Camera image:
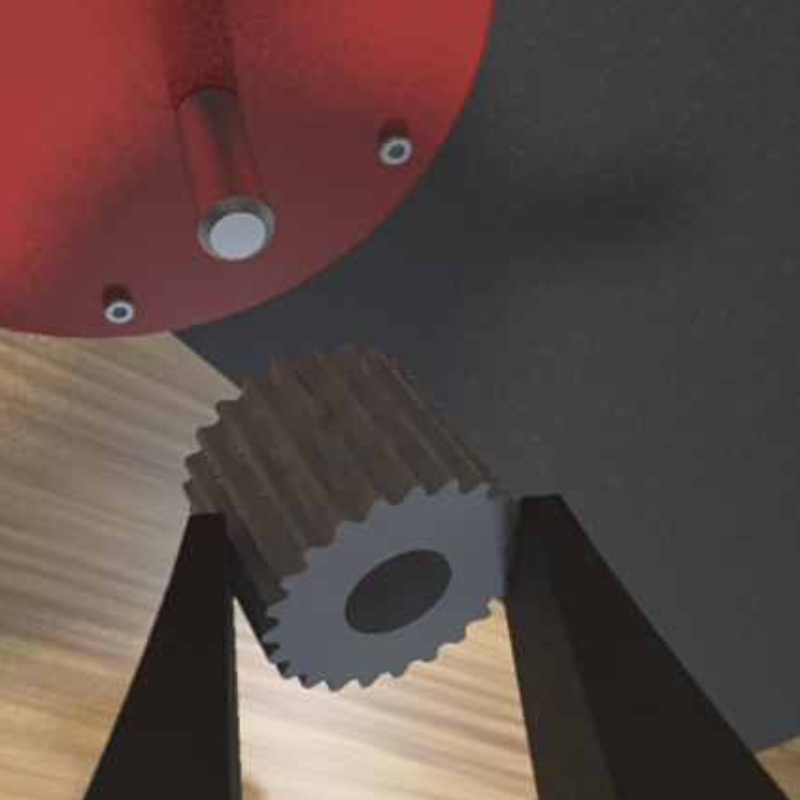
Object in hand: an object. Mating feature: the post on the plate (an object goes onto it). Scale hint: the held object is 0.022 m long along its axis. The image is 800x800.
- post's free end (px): (237, 235)
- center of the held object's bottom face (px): (303, 450)
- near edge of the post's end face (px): (232, 214)
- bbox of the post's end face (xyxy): [210, 212, 265, 257]
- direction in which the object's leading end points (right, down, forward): [-0.33, -0.61, 0.72]
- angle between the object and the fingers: 21°
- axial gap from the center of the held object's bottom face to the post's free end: 37 mm
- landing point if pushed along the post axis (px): (251, 247)
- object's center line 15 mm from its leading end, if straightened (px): (331, 558)

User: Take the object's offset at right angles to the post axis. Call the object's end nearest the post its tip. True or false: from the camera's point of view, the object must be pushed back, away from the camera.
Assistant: False

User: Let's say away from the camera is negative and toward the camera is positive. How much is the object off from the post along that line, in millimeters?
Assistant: -3 mm

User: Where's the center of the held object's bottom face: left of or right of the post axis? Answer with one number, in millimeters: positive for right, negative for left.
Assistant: 1

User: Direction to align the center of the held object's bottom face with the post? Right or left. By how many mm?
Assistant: 1 mm left

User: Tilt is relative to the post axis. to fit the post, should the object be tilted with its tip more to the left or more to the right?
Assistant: right

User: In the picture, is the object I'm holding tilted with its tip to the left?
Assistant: Yes

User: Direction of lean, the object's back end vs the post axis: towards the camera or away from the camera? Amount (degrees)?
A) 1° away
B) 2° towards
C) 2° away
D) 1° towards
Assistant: B

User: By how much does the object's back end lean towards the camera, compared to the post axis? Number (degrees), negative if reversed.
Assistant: 2
